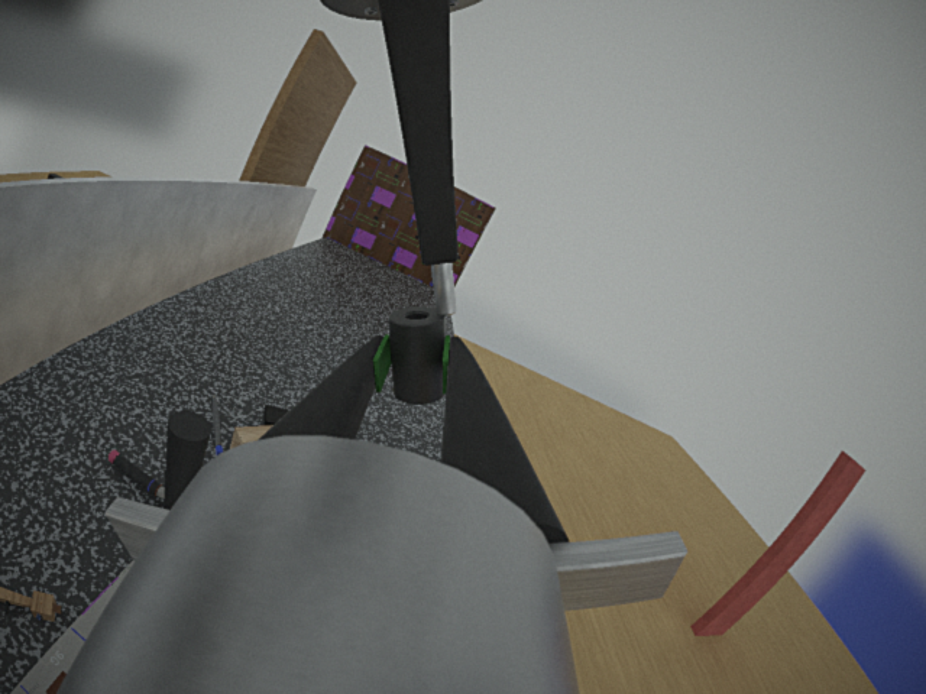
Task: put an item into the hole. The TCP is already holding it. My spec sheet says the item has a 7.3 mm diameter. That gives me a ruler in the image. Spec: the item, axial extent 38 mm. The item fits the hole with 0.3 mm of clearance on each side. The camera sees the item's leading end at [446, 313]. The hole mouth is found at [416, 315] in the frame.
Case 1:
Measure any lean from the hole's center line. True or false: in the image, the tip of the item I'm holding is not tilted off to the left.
True
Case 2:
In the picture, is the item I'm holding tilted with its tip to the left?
No
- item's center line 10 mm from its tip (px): [443, 286]
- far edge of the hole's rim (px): [417, 311]
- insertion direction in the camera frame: [-0.01, 0.91, 0.40]
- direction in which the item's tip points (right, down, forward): [0.10, 0.93, 0.35]
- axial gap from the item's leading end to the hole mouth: 0.5 mm
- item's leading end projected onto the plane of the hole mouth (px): [446, 315]
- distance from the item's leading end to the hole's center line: 10.7 mm
